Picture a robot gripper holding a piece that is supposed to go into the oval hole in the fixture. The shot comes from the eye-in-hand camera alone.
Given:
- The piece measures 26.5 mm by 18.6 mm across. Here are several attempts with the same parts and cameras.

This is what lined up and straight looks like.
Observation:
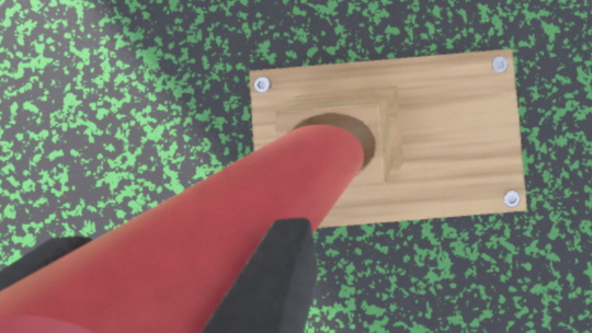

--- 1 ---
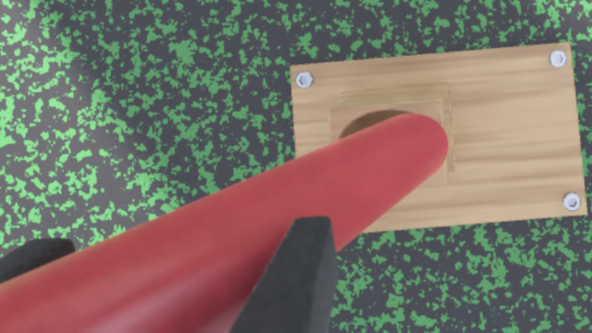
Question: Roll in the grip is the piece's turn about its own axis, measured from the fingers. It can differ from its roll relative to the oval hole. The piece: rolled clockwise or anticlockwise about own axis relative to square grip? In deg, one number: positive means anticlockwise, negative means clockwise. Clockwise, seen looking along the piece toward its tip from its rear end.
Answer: 18.5
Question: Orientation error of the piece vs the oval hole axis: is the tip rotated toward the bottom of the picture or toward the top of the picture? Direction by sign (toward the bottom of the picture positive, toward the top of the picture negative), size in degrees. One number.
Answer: -3.1
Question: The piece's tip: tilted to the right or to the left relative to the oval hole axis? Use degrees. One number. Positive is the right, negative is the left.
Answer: 21.7

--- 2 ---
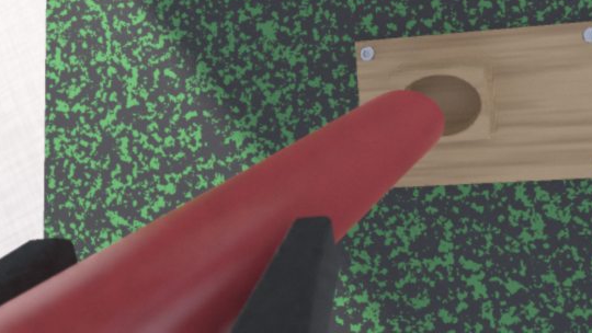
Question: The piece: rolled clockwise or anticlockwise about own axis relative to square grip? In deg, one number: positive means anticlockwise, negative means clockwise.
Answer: 12.7
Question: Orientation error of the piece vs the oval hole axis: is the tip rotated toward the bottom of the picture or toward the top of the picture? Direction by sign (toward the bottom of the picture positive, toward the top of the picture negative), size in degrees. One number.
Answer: -9.4
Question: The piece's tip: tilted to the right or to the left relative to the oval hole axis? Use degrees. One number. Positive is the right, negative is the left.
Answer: 14.3
